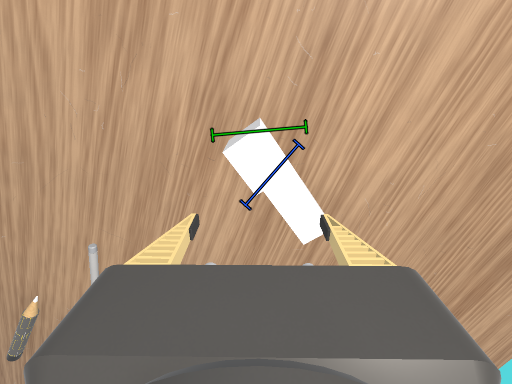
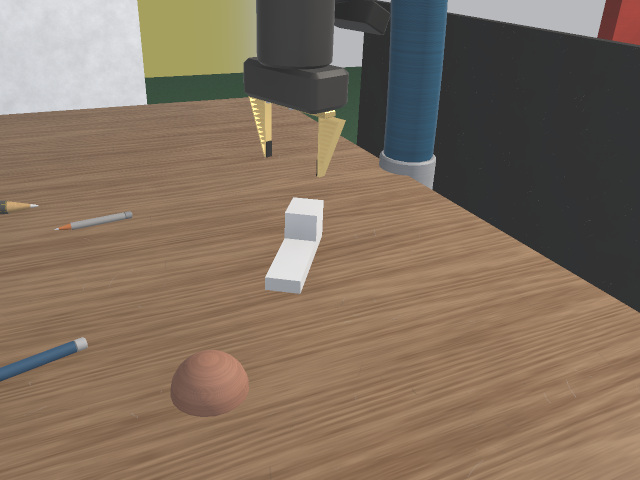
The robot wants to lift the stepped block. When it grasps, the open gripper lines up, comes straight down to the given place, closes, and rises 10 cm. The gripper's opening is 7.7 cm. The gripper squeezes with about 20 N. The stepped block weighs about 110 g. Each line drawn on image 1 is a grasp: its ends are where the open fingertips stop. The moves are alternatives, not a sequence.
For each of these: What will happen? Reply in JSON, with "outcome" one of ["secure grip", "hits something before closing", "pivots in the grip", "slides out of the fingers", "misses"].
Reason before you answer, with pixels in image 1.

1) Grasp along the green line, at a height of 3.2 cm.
Open fingertips: (212, 135) and (306, 126)
Way in: clear.
The fingers overlap it by 1.4 cm from their tips.
They meet a corner or a slope.
That's too steep for friction to hold.
Answer: {"outcome": "slides out of the fingers"}

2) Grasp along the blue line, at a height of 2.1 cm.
Open fingertips: (245, 204) and (298, 144)
Way in: clear.
The fingers overlap it by 2.5 cm from their tips.
They meet a corner or a slope.
That's too steep for friction to hold.
Answer: {"outcome": "slides out of the fingers"}
